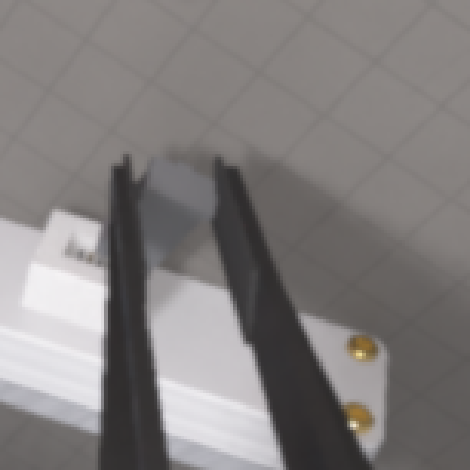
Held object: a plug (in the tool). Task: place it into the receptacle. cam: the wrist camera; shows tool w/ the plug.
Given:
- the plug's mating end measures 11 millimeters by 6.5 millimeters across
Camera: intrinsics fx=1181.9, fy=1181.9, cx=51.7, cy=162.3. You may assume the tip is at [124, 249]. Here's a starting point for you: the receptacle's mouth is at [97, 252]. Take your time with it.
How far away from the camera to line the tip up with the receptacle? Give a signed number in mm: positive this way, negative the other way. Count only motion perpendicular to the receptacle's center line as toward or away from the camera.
1
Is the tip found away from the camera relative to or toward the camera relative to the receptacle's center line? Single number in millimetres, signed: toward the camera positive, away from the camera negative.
1
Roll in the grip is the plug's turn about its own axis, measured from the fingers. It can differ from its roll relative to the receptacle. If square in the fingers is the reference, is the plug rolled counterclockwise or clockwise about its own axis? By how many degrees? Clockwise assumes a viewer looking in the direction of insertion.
clockwise, 14 deg
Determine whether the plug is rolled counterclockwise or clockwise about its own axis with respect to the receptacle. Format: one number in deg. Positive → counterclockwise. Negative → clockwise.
6
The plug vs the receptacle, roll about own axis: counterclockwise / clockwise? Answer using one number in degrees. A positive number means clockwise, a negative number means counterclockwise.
-6
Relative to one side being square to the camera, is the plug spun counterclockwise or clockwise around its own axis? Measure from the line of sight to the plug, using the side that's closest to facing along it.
counterclockwise
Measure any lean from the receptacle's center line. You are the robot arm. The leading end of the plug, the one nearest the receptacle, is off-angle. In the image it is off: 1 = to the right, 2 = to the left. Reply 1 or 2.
2
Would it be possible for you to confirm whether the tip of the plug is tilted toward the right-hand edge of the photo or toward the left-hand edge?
It is tilted toward the left-hand edge.
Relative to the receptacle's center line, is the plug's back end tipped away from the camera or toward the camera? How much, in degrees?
toward, 16 deg
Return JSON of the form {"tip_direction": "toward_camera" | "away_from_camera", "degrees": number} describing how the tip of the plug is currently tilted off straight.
{"tip_direction": "away_from_camera", "degrees": 16}
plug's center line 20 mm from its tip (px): [171, 199]
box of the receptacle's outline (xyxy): [62, 231, 131, 274]
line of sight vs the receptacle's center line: 48 deg
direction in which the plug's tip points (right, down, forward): [-0.35, 0.49, 0.80]
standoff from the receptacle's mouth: 4 mm
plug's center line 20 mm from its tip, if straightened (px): [148, 166]
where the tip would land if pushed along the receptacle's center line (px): [120, 263]
